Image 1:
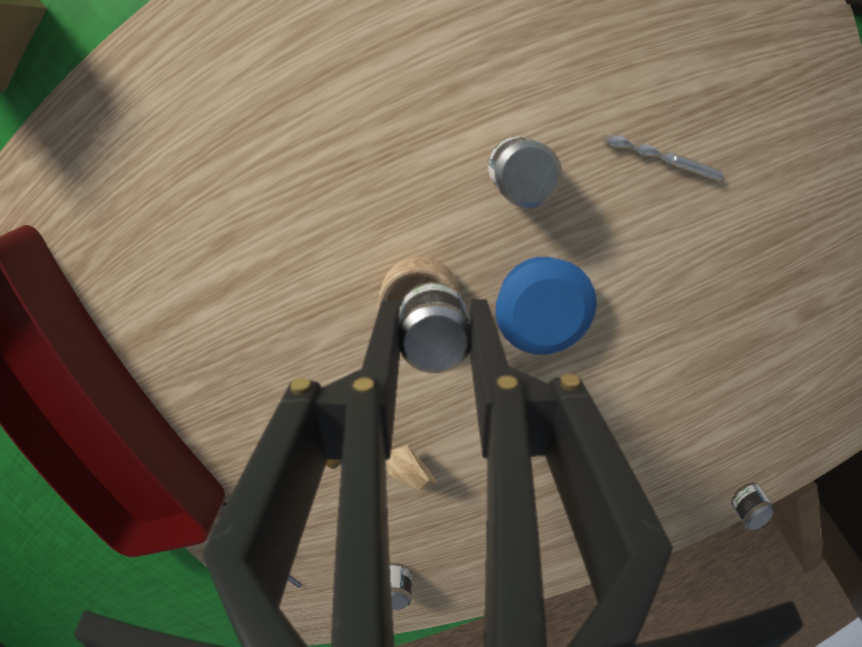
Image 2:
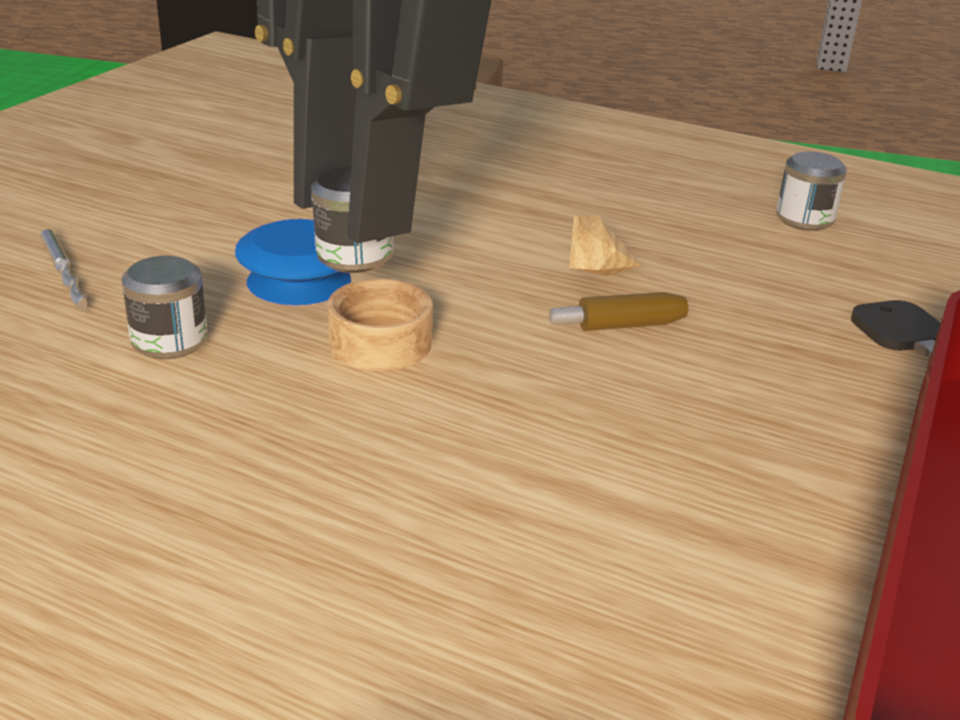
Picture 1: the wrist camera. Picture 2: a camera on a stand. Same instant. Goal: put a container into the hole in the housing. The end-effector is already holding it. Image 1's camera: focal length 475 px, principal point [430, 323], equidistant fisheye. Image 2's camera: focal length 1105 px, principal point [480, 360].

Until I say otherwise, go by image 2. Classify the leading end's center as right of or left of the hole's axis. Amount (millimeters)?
Left, 7 mm

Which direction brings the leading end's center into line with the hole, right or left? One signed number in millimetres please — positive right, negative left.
+7

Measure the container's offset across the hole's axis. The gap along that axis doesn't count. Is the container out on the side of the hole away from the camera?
Yes

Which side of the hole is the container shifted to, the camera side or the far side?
The far side, 1 mm.

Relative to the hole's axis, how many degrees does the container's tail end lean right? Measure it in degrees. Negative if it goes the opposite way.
-2.4

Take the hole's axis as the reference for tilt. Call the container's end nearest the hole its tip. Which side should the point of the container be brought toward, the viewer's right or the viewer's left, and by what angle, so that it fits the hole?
The viewer's left, 2.4°
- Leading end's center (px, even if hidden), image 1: [432, 311]
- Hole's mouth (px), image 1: [419, 308]
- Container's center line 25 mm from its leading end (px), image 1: [435, 343]
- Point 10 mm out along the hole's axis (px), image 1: [418, 319]
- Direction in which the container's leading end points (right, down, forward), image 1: [-0.03, -0.41, 0.91]
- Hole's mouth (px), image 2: [380, 302]
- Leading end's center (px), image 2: [355, 258]
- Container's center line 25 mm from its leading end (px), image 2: [350, 179]
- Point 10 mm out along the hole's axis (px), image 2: [380, 273]
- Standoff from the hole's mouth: 14 mm
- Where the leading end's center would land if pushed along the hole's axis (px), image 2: [356, 300]
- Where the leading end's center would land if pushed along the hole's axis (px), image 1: [432, 295]
